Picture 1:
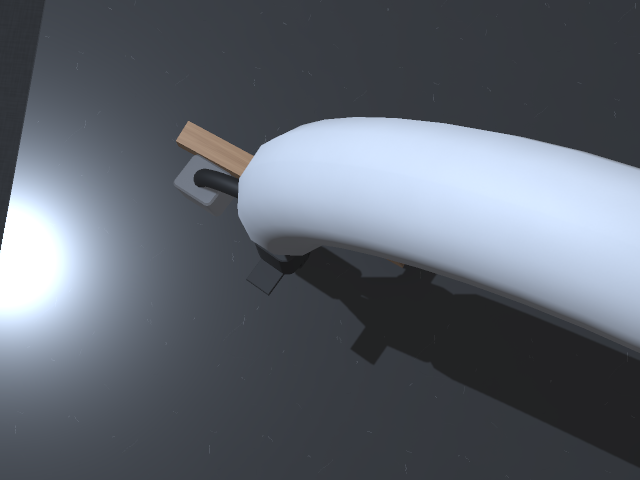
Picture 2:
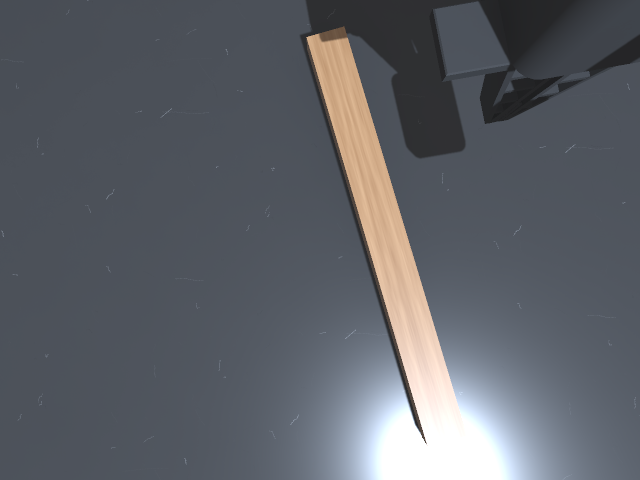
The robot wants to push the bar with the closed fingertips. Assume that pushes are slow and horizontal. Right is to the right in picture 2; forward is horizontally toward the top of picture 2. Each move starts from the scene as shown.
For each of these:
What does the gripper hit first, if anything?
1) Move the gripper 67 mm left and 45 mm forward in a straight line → Nothing
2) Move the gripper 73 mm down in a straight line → The table
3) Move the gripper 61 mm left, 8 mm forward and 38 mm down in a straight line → Nothing
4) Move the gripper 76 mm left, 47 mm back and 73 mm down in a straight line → The bar
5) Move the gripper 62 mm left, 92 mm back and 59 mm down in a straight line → The bar
